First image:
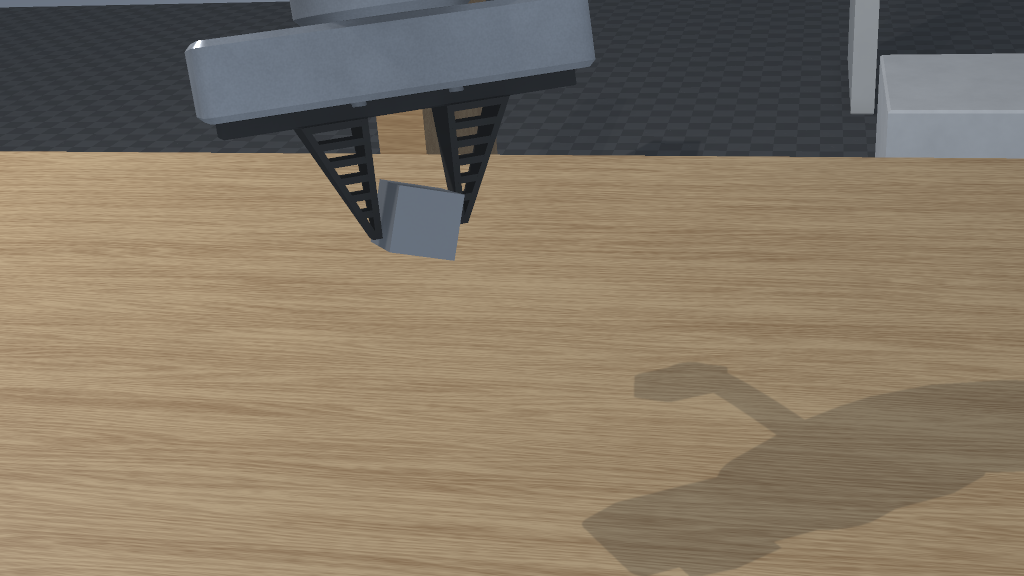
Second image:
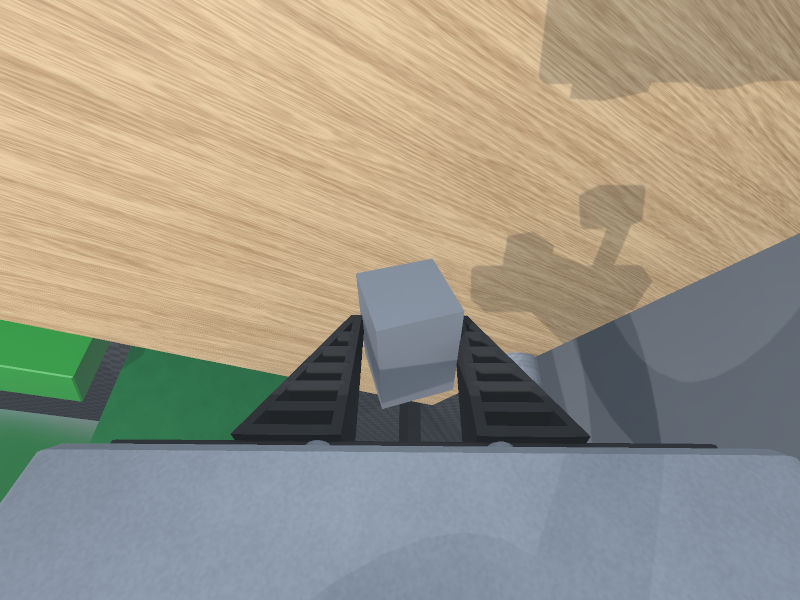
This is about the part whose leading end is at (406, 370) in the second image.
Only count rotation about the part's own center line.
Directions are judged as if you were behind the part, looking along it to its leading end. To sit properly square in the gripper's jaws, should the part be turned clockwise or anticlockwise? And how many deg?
18 degrees clockwise
